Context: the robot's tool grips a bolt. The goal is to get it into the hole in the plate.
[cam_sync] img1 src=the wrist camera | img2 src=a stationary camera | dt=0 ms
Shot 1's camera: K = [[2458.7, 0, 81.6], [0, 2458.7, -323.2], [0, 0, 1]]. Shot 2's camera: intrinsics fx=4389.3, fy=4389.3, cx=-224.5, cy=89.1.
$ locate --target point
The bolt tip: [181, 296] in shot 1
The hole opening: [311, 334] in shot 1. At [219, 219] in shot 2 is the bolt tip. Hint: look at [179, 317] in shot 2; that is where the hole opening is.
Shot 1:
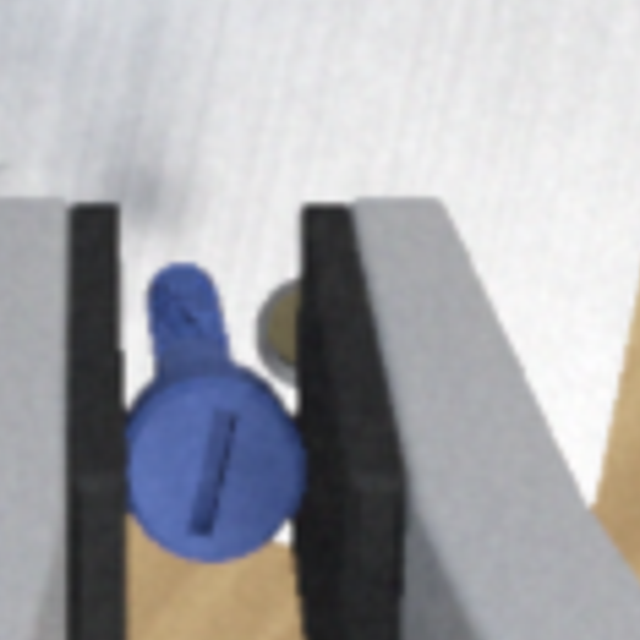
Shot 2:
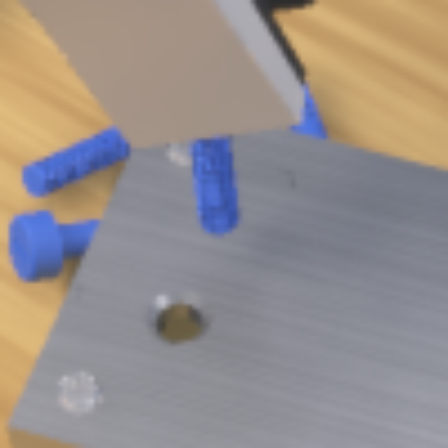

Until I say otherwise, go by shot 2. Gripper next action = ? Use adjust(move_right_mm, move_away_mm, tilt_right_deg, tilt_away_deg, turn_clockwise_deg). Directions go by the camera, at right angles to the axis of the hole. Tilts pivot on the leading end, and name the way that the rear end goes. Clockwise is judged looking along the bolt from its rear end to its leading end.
adjust(-4.7, -6.8, 2, 0, 0)
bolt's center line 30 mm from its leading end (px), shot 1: [211, 465]
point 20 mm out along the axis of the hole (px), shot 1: [349, 424]
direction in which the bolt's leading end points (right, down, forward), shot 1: [0.00, 0.02, 1.00]
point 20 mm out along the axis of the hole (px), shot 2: [168, 195]
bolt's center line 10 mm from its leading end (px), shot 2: [212, 157]
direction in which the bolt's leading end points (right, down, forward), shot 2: [0.15, 0.62, 0.77]
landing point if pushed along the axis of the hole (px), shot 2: [222, 258]
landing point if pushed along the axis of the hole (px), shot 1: [177, 273]
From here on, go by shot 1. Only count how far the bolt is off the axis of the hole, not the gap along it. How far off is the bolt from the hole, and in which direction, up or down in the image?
3 mm up
